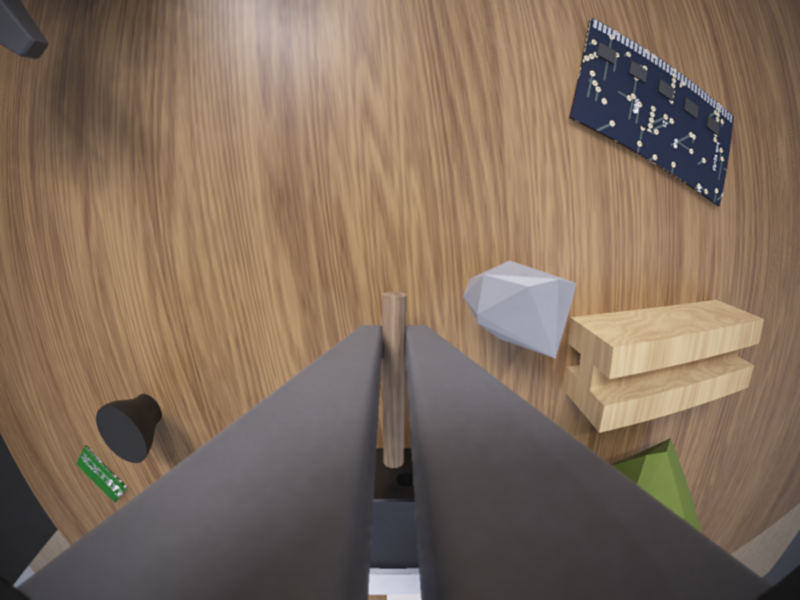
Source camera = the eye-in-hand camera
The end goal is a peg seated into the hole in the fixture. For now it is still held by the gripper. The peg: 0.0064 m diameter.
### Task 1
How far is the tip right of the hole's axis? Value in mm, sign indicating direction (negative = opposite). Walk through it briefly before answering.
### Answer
Tip at (393, 461), hole at (406, 479)
Gap along the axis ≈ 6.3 mm
Pushed straight in, it lands at (393, 475)
Its miss has a component of 13.0 px left
Scale that way ≈ 3.07 px/mm
Offset = 13.0 / 3.07 = 4.2 mm
So: -4.2
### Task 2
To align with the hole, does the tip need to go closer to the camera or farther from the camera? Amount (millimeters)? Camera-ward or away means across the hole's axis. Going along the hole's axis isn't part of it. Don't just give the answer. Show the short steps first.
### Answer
Tip at (393, 461), hole at (406, 479)
Gap along the axis ≈ 6.3 mm
Pushed straight in, it lands at (393, 475)
Its miss has a component of 3.6 px farther from the camera
Scale that way ≈ 1.99 px/mm
Offset = 3.6 / 1.99 = 1.8 mm
So: 1.8 mm closer
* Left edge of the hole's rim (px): (395, 479)
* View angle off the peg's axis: 50°
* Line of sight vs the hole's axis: 47°
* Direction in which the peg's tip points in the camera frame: [-0.01, 0.97, 0.25]
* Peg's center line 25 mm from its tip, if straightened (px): (393, 395)
